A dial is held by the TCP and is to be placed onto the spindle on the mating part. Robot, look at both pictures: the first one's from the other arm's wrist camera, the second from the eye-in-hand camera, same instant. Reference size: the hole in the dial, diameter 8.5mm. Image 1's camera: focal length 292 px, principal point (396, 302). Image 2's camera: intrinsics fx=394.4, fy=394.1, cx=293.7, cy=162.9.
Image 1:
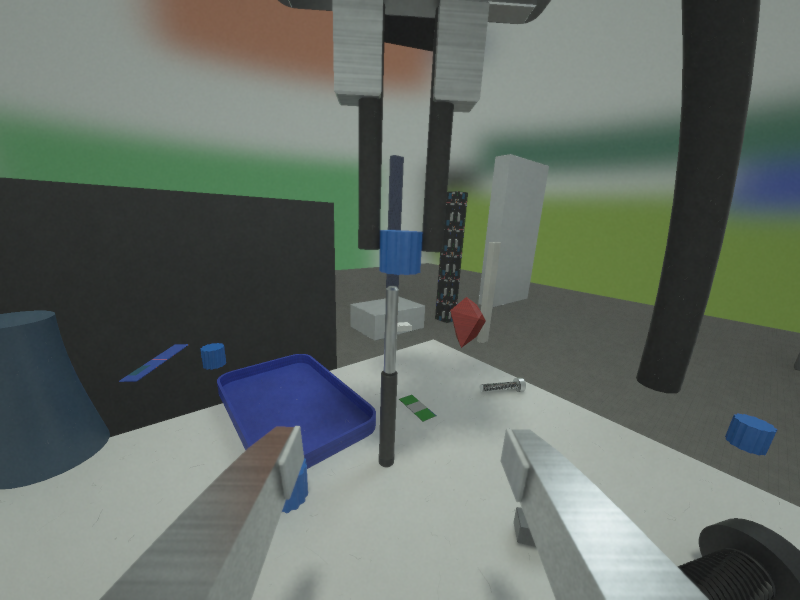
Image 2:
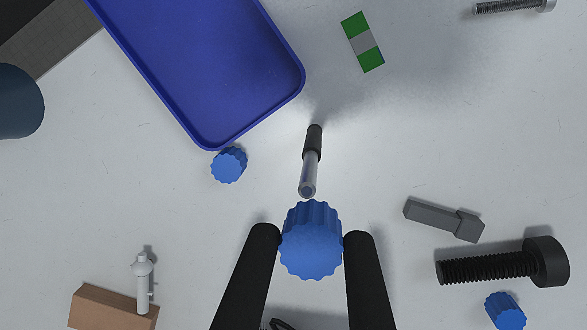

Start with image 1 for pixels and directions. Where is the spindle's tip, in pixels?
(392, 286)
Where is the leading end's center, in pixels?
(399, 271)
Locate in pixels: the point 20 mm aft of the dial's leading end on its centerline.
(401, 236)
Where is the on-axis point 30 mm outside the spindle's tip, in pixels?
(394, 239)
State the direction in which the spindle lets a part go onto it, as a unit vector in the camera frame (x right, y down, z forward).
[-0.04, 0.96, 0.27]
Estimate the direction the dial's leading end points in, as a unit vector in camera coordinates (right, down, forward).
[-0.04, 0.96, 0.27]
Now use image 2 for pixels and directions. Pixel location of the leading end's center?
(312, 225)
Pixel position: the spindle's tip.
(306, 191)
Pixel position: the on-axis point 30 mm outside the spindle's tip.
(303, 219)
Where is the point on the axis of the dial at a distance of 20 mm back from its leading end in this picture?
(310, 247)
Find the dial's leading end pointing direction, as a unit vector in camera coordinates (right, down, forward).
[0.08, -0.28, 0.96]
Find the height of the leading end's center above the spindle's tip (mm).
12.0 mm
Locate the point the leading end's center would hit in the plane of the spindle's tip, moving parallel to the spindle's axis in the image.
(313, 214)
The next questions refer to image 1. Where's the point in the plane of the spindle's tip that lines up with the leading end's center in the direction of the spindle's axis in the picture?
(399, 290)
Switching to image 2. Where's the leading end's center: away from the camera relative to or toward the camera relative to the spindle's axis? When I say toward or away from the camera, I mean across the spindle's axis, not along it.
away
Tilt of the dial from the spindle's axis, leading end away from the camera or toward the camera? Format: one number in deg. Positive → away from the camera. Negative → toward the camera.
0
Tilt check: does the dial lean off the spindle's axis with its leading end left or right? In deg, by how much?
0 degrees
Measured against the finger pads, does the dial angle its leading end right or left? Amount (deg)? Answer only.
0 degrees
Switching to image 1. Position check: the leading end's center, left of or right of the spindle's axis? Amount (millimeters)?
right, 4.2 mm
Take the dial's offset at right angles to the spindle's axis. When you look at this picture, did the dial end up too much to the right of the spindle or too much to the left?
right
